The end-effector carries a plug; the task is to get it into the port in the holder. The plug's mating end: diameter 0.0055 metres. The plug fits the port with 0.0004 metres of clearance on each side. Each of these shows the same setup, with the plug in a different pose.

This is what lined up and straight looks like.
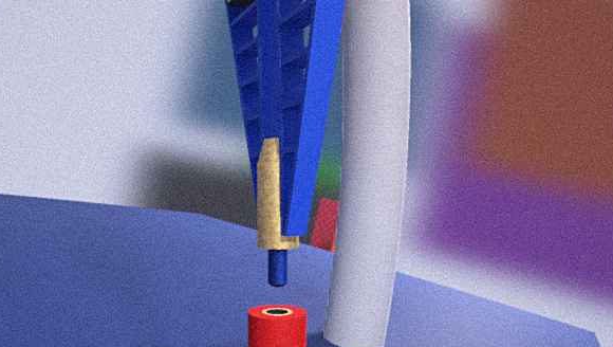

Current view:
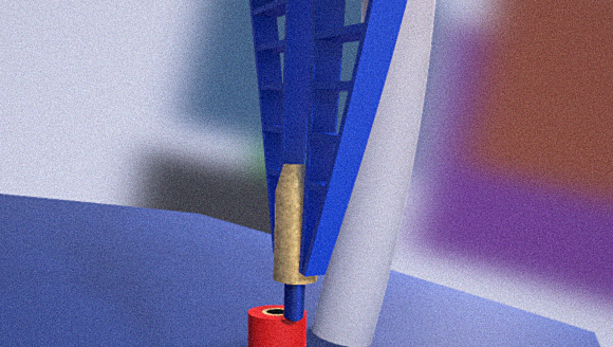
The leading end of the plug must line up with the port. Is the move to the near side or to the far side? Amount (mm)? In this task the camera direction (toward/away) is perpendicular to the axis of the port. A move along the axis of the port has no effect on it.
far side, 8.9 mm
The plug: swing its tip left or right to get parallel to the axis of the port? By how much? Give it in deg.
right, 1.2 degrees
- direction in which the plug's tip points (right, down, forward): [-0.01, 0.98, 0.17]

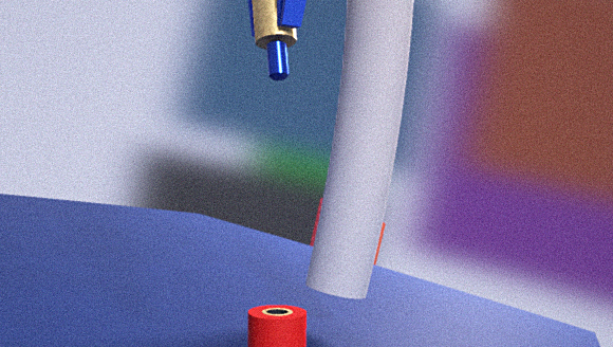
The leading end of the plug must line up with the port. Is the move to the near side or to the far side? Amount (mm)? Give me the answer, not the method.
far side, 1.8 mm
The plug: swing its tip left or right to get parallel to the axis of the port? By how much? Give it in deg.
left, 3.6 degrees
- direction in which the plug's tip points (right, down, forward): [0.06, 1.00, 0.01]

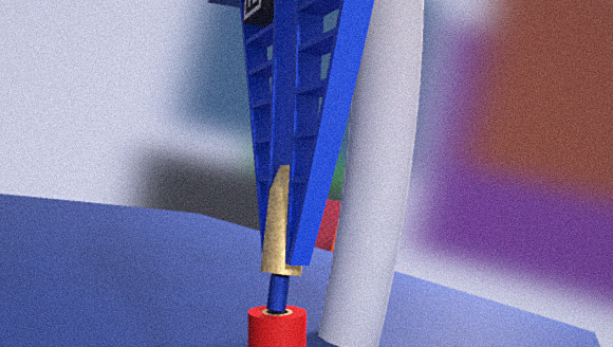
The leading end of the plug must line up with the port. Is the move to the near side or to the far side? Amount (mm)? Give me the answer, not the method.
far side, 2.6 mm
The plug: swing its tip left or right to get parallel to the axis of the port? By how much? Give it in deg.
right, 6.6 degrees
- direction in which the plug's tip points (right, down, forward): [-0.12, 0.99, 0.00]

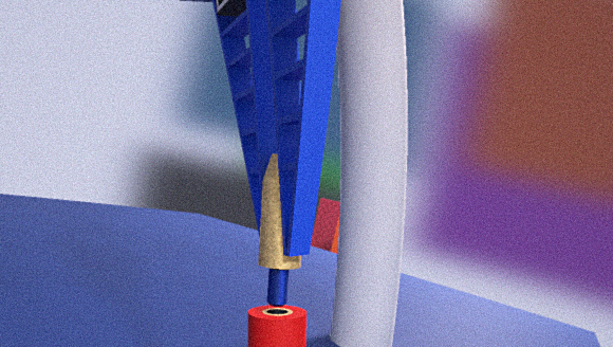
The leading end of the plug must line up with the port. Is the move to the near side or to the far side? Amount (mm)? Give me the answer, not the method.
far side, 4.7 mm
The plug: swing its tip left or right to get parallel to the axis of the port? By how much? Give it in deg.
right, 3.3 degrees
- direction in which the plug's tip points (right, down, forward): [-0.05, 0.99, 0.12]

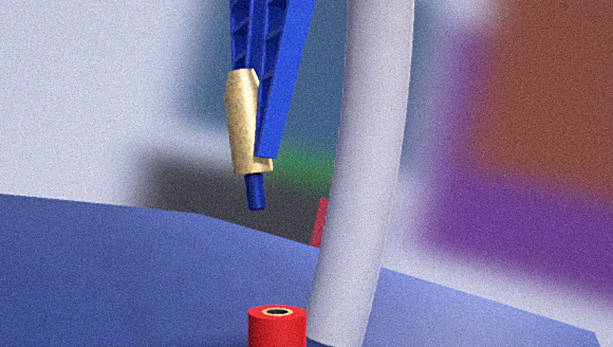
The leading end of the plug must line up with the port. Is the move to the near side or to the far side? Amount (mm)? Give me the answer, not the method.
near side, 7.5 mm
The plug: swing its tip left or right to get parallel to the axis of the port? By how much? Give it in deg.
left, 6.4 degrees
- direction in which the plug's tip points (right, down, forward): [0.12, 0.98, 0.17]

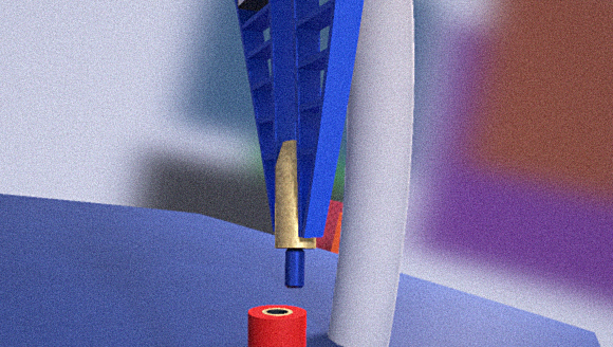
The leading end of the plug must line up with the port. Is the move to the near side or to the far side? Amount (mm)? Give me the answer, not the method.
far side, 2.1 mm
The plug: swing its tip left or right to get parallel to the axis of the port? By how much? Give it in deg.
right, 0.4 degrees
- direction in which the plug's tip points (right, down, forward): [-0.02, 1.00, -0.03]

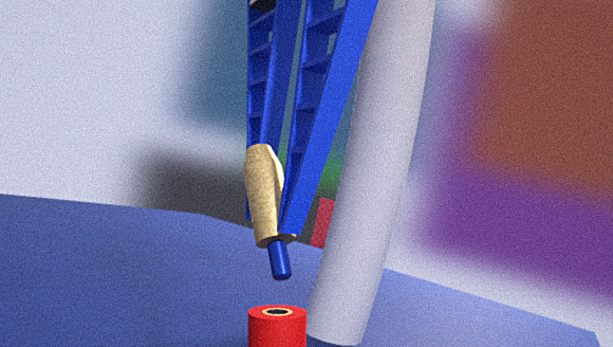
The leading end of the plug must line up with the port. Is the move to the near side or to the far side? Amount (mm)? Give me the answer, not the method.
far side, 2.2 mm
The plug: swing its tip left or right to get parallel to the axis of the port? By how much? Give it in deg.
left, 10.6 degrees
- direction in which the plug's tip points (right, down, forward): [0.15, 0.94, -0.30]
